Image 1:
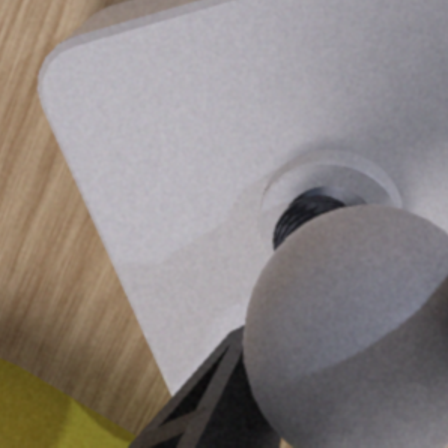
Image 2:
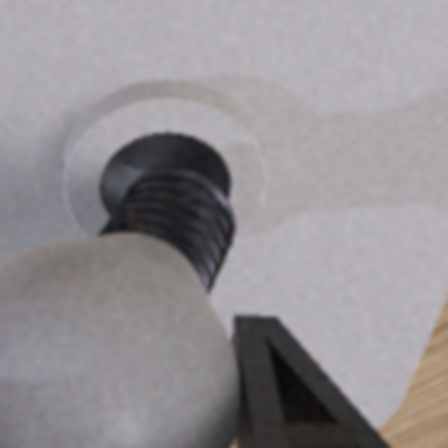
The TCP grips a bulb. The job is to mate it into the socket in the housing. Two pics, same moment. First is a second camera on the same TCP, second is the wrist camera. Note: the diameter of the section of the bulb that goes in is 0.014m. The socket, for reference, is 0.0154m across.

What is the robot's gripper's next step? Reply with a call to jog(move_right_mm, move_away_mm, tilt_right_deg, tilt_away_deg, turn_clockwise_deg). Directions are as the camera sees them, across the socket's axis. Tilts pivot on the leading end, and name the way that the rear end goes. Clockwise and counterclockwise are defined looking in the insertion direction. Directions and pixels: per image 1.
jog(2.2, 0.3, -16, 13, 0)
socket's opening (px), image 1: (329, 228)
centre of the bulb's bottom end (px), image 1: (314, 235)
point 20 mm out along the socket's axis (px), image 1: (317, 305)
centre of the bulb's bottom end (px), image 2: (180, 215)
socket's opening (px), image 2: (165, 187)
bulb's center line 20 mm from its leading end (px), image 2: (123, 320)
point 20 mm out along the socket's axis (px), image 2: (176, 296)
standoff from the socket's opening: 3 mm
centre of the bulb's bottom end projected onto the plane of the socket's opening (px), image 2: (178, 198)
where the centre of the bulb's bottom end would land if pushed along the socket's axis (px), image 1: (316, 224)
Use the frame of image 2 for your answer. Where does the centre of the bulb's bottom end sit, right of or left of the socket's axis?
right
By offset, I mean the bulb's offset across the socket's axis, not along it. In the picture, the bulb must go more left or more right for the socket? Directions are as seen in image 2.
More left
